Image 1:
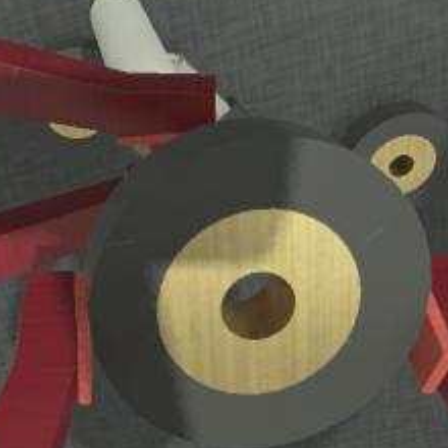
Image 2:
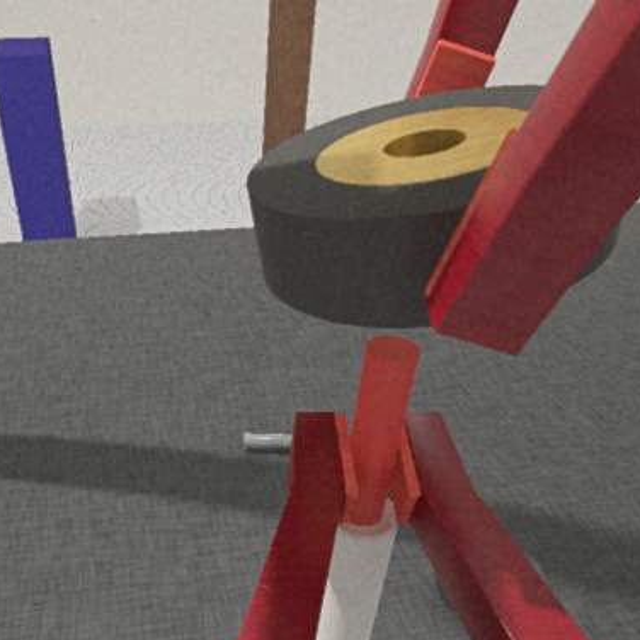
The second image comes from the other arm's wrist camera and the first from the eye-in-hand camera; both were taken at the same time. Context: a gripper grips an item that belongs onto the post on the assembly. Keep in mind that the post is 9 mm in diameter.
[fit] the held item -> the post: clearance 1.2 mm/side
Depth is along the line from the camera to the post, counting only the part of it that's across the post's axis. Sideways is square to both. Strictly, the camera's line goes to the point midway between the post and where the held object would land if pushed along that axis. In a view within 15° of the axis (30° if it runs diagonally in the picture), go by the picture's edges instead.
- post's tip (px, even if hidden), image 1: [199, 210]
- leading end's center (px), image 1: [236, 271]
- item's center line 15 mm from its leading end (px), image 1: [257, 305]
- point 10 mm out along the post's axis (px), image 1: [211, 239]
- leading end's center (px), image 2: [426, 245]
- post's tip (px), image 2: [392, 347]
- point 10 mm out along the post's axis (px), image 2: [404, 292]
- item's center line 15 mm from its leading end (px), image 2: [424, 144]
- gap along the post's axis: 16.5 mm
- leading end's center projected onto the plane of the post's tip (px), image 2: [406, 340]
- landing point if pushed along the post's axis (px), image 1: [214, 221]

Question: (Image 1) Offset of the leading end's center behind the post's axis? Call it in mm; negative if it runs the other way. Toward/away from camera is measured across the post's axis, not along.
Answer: 3.6

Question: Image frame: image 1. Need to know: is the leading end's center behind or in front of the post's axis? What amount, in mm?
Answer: behind, 3.6 mm

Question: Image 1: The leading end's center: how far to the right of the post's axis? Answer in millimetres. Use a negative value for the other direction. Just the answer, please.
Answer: 1.7

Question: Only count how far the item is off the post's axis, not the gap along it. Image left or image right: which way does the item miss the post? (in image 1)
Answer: Image right

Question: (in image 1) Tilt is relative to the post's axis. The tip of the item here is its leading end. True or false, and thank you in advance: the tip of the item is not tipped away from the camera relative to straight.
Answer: False

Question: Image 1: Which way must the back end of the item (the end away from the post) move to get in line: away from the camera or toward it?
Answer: Away from the camera

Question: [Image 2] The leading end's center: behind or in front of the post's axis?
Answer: behind
